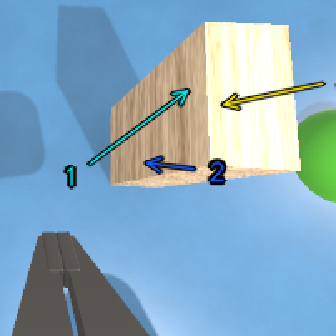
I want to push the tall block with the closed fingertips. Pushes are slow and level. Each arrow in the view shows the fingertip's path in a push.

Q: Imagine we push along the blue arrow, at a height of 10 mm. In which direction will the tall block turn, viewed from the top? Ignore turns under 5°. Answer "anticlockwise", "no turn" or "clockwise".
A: clockwise
